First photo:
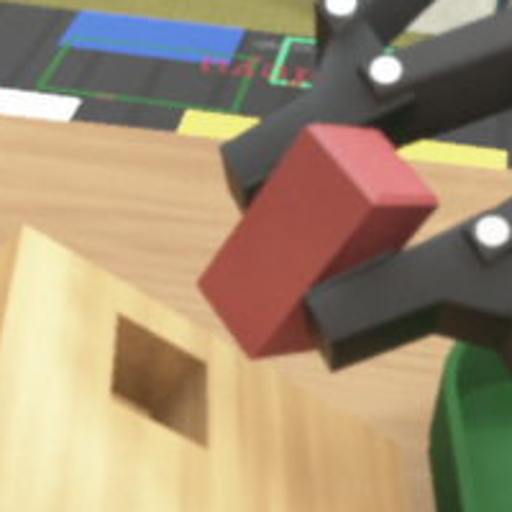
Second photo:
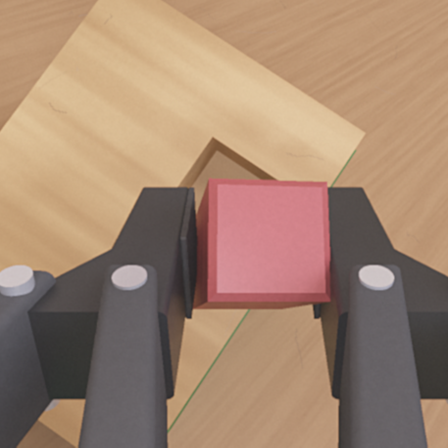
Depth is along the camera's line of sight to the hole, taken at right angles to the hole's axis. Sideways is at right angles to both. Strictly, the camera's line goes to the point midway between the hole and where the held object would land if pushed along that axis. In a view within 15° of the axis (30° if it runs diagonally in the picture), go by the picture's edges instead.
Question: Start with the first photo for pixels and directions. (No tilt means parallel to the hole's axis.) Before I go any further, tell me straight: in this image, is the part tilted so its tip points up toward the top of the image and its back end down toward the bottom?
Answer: No

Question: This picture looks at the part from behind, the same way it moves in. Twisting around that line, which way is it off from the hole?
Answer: Counterclockwise.

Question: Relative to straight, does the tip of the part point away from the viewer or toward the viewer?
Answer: away

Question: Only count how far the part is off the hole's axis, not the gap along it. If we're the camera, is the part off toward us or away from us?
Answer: away from us

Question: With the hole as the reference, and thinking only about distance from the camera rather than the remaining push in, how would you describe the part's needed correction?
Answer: Closer to the camera
